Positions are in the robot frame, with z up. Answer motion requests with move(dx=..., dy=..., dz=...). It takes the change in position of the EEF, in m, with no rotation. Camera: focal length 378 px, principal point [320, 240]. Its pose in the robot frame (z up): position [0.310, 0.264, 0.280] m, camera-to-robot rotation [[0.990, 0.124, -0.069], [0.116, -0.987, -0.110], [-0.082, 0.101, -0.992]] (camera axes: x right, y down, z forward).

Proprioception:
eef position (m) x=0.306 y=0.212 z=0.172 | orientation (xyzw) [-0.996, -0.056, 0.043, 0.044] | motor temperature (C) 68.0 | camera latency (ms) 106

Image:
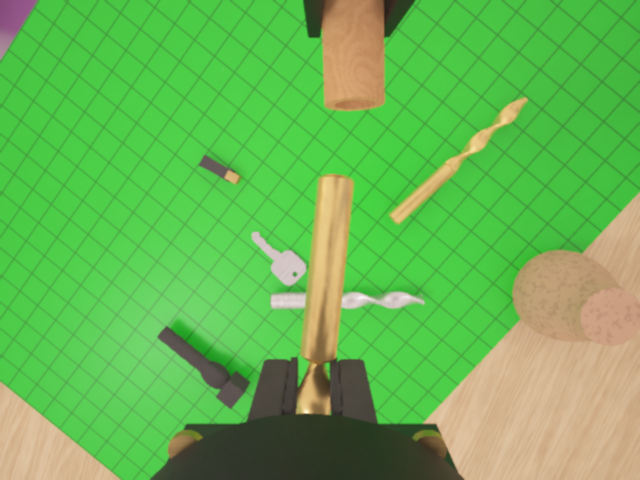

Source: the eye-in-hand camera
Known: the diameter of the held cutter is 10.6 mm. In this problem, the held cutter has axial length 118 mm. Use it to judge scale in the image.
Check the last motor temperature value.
68.0 C

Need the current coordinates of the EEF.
x=0.306 y=0.212 z=0.172

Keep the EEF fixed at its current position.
move(dx=0.000, dy=0.000, dz=0.000)
